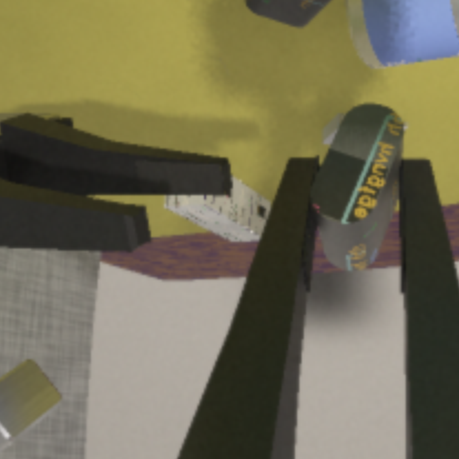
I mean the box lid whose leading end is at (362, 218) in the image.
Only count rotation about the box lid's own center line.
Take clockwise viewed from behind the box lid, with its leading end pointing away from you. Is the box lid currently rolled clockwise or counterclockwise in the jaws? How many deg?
Clockwise, 20 deg

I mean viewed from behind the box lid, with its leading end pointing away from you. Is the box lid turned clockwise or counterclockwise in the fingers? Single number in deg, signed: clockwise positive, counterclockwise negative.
20
